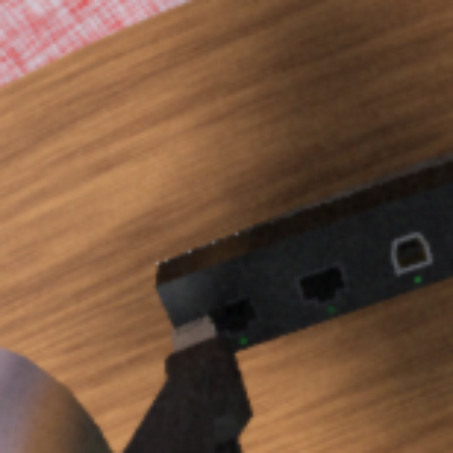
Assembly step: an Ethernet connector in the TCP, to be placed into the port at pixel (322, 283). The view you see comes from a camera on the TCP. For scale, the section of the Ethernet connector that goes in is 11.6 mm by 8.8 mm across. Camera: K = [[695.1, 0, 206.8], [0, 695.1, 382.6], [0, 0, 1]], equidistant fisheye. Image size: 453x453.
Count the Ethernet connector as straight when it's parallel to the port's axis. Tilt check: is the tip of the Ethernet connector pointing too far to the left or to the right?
left

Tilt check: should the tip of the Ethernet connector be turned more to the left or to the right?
right
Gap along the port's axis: 1 mm
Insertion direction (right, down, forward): [-0.02, -0.50, 0.87]
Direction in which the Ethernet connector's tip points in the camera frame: [-0.14, -0.59, 0.79]

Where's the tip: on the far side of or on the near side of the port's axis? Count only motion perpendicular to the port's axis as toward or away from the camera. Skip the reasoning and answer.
Far side

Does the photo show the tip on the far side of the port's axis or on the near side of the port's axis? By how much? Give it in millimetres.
6 mm to the far side
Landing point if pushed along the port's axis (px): (193, 329)

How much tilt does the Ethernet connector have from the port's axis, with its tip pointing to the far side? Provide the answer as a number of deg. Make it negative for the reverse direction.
-8.2

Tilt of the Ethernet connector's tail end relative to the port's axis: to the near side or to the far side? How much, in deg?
8.2° to the far side
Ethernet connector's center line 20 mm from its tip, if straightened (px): (194, 364)
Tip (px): (193, 331)
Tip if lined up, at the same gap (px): (322, 284)

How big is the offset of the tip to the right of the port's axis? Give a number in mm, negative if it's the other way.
-38

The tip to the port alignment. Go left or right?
Right
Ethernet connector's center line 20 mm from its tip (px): (203, 372)
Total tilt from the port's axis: 9.5°
